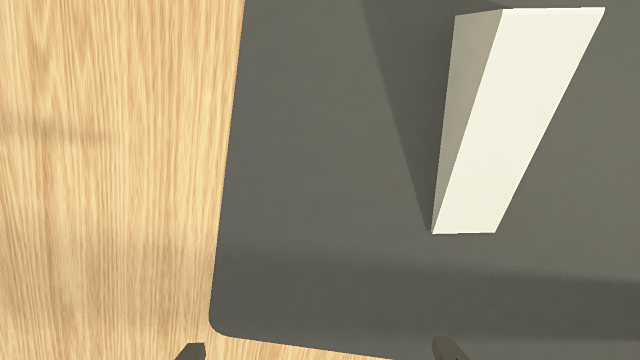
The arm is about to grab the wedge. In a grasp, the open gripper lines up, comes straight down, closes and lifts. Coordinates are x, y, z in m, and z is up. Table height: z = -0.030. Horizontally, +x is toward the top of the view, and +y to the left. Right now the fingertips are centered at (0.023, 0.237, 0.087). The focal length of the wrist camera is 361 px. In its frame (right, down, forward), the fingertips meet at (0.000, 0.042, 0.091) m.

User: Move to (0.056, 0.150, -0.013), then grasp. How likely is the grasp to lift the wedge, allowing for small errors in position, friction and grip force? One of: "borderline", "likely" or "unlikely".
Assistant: likely

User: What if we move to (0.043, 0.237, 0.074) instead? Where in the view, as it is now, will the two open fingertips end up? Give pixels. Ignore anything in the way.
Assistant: (210, 252) and (425, 246)

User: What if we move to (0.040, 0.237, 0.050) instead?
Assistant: (230, 217) and (403, 213)

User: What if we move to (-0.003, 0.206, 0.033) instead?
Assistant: (324, 288) and (459, 285)
